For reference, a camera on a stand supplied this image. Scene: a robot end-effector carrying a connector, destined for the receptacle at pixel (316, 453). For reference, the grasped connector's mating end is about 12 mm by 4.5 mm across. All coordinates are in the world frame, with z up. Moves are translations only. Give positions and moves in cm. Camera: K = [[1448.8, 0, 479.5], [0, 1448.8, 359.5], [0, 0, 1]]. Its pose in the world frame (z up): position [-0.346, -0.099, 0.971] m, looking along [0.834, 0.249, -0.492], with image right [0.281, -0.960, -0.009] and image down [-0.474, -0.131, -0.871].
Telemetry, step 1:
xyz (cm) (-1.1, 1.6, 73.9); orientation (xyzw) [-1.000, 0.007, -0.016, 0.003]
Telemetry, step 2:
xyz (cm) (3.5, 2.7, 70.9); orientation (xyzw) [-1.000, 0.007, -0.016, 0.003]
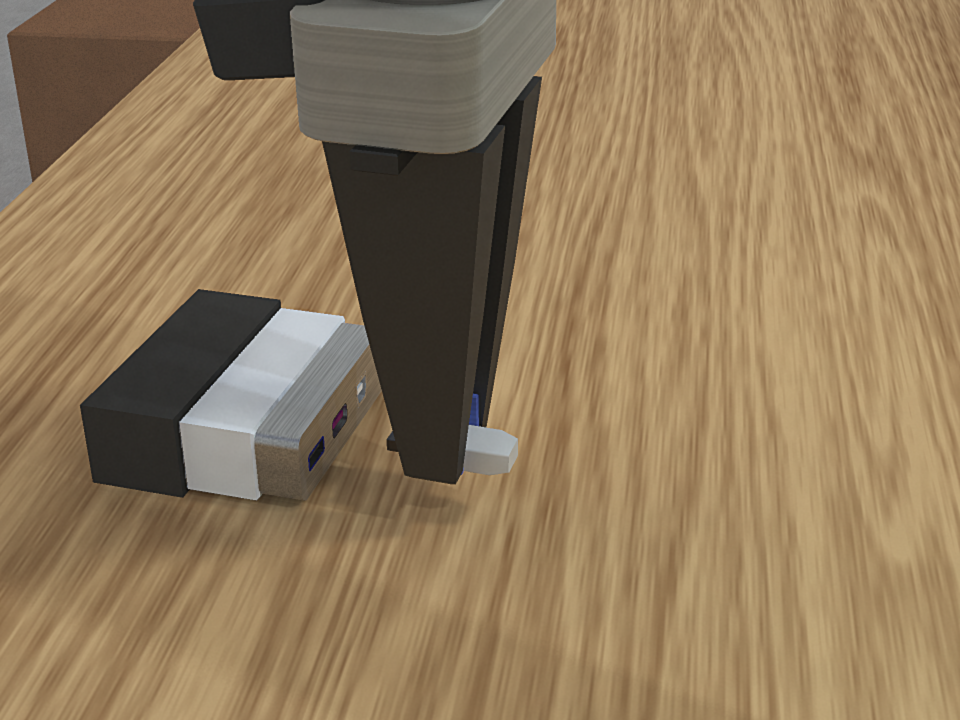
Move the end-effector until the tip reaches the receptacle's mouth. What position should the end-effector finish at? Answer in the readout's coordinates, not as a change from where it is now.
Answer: (3.3, 5.4, 69.9)
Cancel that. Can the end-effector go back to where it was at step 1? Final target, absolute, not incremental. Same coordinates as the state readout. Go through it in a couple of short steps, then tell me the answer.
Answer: Now at (3.5, 2.7, 70.9)
Move by (-4.6, -1.1, 3.0)
x: 3.5 - 4.6 = -1.1
y: 2.7 - 1.1 = 1.6
z: 70.9 + 3.0 = 73.9
Final answer: (-1.1, 1.6, 73.9)
